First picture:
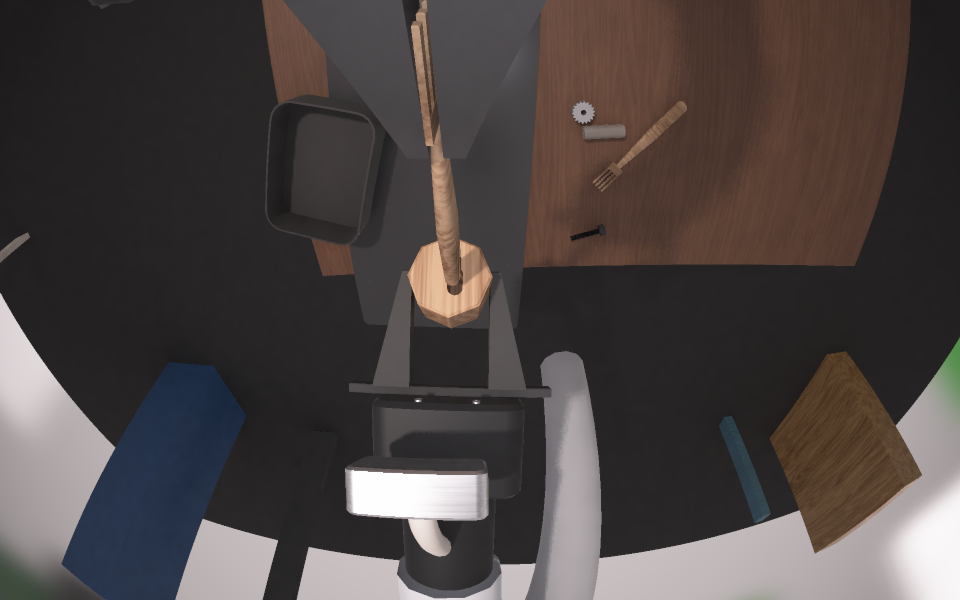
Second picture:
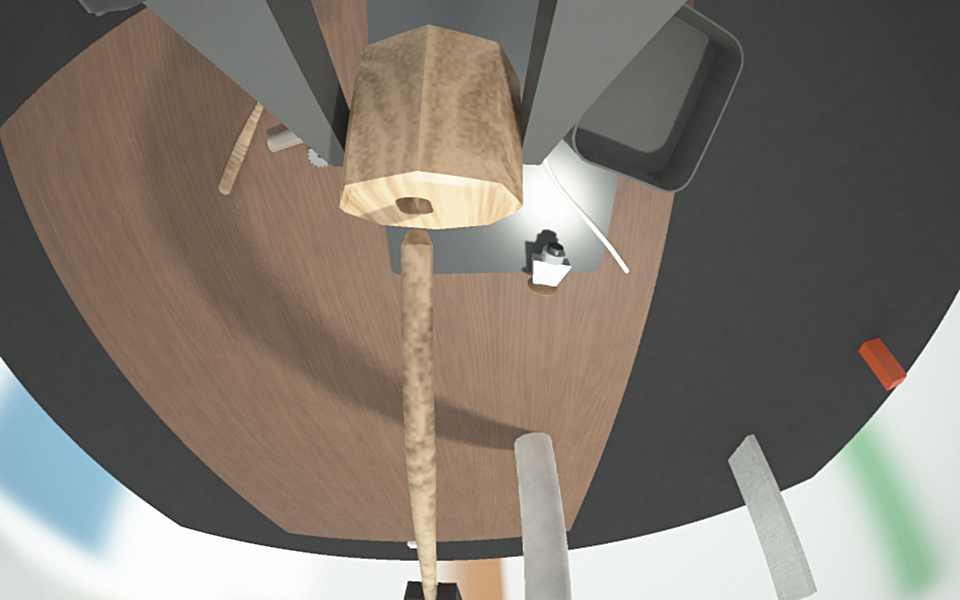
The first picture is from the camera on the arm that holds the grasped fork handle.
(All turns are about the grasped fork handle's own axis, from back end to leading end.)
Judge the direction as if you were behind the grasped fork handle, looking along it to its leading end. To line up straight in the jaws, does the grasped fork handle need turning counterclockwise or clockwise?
counterclockwise
